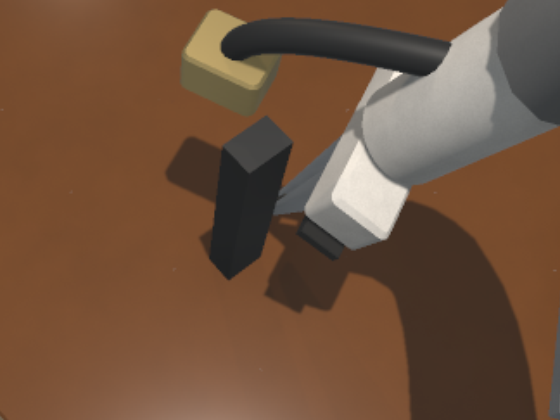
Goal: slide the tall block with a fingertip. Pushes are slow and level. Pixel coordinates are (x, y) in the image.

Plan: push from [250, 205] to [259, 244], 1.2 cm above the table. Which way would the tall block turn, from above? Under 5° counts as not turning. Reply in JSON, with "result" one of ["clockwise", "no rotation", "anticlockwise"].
{"result": "clockwise"}
